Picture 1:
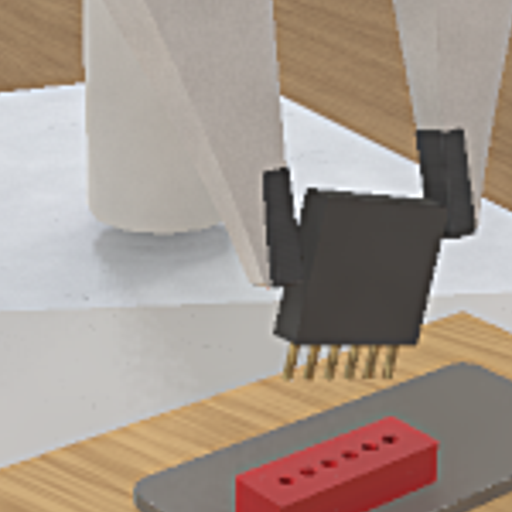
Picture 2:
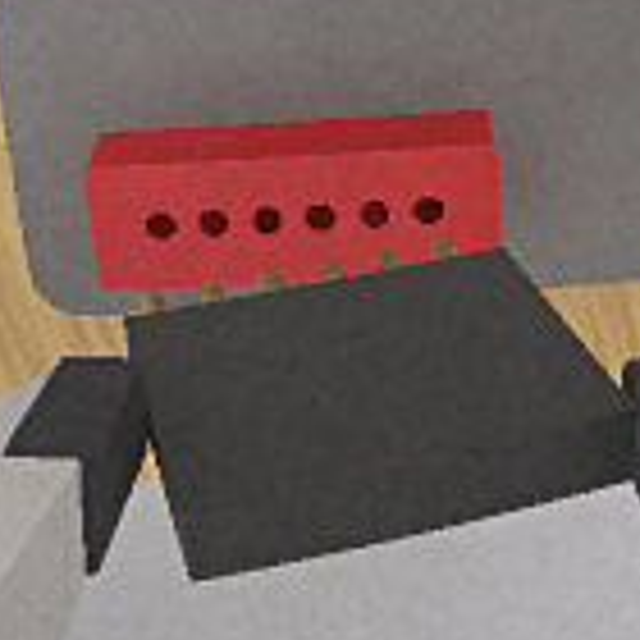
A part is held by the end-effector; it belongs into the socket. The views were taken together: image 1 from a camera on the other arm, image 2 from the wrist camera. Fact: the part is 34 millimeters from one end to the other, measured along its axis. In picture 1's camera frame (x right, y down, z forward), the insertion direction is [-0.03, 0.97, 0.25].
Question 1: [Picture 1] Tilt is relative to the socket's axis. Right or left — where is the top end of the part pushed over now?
It is pushed over to the right.
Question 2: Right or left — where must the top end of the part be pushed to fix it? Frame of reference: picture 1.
It must be pushed to the left.
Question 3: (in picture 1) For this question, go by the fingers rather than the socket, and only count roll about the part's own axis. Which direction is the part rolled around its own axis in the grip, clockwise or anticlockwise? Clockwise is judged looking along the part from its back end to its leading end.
anticlockwise
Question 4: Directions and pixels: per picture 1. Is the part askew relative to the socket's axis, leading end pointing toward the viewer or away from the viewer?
toward
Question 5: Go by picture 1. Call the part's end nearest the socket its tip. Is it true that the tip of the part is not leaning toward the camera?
No
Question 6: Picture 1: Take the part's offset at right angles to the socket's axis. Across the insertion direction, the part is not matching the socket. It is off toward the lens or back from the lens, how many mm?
Back from the lens, 2.6 mm.
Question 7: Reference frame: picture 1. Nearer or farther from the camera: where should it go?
nearer
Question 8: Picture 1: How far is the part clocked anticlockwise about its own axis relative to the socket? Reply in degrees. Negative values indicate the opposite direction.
0
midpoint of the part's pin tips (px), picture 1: (338, 378)
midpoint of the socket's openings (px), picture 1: (339, 458)
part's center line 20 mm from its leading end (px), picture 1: (362, 273)
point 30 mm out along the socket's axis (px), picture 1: (345, 307)
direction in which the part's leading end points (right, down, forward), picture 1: [-0.22, 0.97, 0.07]
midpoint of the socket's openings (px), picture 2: (293, 221)
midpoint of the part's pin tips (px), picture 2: (298, 274)
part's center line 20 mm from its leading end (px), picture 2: (362, 393)
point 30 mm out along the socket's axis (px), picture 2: (281, 398)
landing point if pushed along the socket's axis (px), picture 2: (303, 197)
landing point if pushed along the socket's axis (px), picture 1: (335, 451)
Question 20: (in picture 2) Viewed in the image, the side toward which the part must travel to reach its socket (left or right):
Left
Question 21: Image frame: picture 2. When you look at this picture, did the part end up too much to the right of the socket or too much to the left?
right
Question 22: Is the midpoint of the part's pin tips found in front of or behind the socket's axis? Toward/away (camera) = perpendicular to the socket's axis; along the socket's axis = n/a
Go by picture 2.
in front
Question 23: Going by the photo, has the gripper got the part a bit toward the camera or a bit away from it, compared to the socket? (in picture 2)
A bit toward the camera, 2.6 mm.
